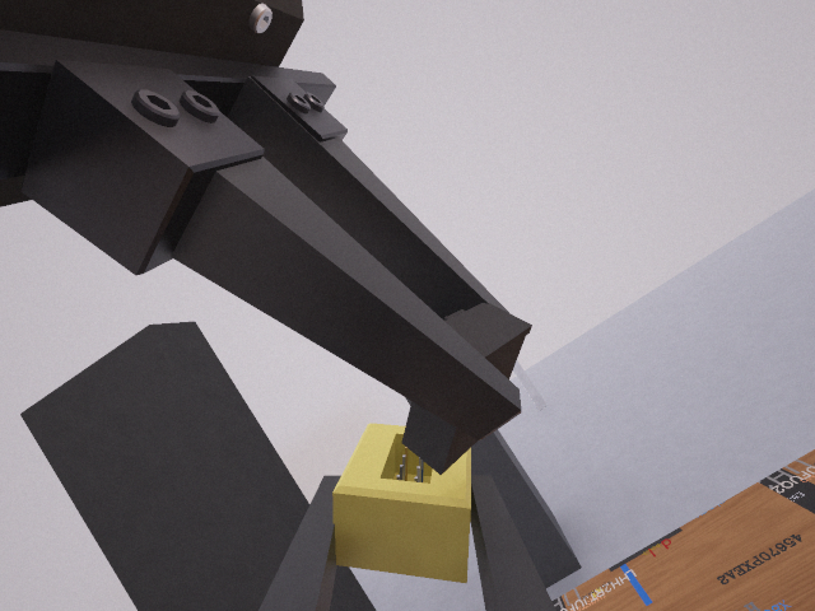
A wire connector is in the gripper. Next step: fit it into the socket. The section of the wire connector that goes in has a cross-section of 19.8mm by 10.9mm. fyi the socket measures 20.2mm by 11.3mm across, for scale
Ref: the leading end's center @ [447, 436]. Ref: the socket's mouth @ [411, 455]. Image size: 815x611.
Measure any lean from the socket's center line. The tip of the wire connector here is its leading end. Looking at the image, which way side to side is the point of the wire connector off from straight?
Left

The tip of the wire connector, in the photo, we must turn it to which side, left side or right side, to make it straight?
right

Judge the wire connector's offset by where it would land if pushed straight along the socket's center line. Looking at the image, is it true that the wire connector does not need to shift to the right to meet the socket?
Yes

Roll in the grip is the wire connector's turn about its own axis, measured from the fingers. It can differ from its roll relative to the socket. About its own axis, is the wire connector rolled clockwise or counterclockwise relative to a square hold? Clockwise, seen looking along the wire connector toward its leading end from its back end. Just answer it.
Clockwise

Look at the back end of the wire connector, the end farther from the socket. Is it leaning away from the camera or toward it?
Toward it

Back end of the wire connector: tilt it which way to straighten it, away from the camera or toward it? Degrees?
Away from the camera, 17°

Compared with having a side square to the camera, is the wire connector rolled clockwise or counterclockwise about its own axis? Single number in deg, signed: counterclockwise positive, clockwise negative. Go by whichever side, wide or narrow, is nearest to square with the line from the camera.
-23

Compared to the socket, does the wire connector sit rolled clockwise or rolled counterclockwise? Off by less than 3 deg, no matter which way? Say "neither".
Clockwise

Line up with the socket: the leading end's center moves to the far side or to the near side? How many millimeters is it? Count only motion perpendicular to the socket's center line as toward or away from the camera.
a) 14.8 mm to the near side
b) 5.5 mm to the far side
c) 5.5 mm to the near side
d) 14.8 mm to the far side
b

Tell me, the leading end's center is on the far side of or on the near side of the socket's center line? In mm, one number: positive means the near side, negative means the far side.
5.5
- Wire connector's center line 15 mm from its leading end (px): [463, 385]
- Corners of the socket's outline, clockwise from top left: [395, 433], [437, 437], [430, 483], [379, 478]
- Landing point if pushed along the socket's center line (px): [446, 471]
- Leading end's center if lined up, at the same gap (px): [411, 423]
